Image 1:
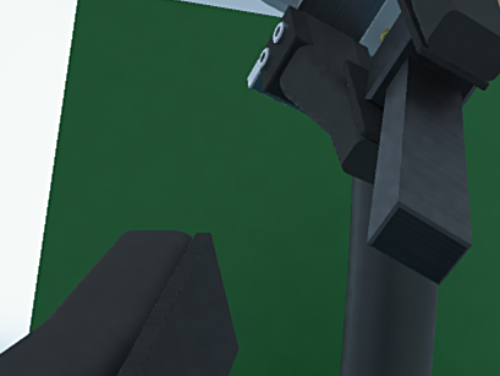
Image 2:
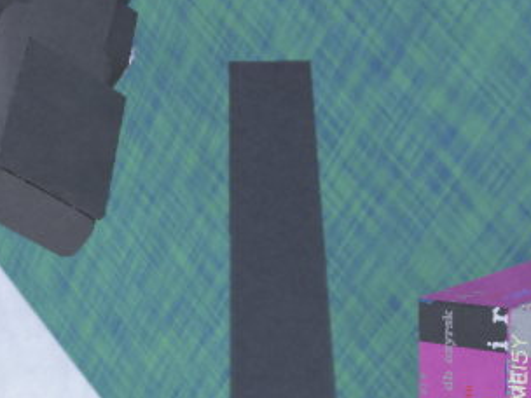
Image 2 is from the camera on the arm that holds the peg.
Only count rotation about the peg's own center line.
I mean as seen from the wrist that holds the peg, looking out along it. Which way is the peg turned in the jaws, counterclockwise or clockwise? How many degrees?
0°

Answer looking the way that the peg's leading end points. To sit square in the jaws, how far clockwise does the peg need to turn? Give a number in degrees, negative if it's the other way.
0
